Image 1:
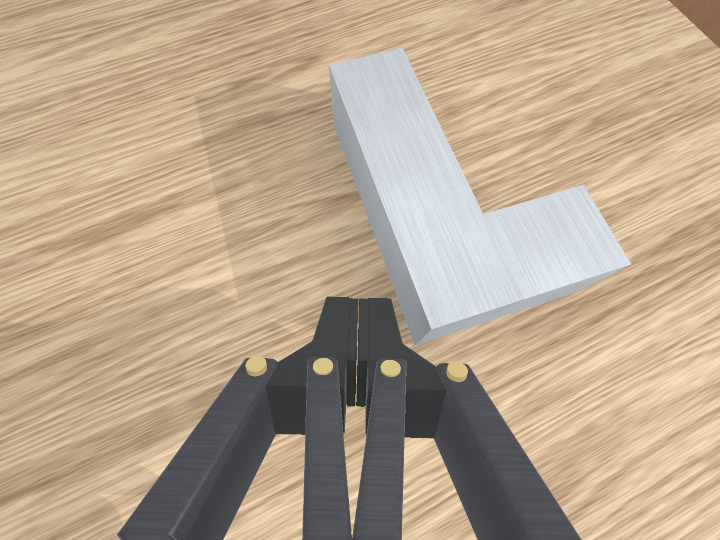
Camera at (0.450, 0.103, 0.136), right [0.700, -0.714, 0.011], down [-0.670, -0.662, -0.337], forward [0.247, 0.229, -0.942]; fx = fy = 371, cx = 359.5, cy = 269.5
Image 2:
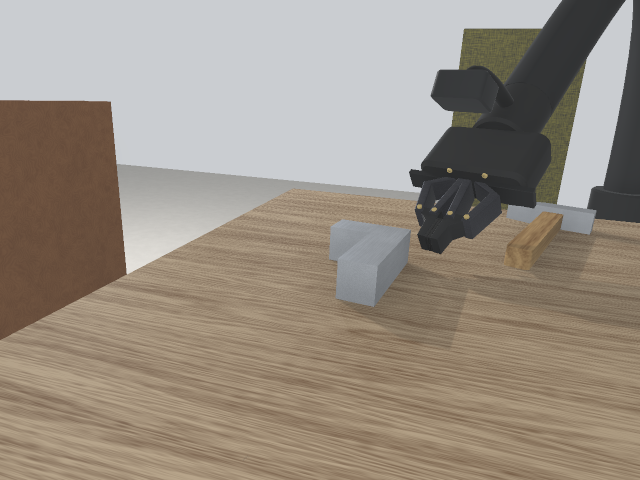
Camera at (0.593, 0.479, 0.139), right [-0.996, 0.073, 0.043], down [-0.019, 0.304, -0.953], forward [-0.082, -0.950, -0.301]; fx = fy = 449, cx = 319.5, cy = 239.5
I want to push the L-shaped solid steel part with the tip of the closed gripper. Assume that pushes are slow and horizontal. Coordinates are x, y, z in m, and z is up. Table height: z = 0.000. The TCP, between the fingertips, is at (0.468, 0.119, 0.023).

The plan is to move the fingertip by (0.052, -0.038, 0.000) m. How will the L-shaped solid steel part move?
It slides, and turns counterclockwise by about 40° (seen from above).

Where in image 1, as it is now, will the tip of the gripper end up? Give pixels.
(556, 290)

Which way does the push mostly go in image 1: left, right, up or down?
right

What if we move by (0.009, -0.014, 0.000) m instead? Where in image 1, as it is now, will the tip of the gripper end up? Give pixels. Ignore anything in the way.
(411, 334)

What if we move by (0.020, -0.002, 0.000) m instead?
(406, 282)
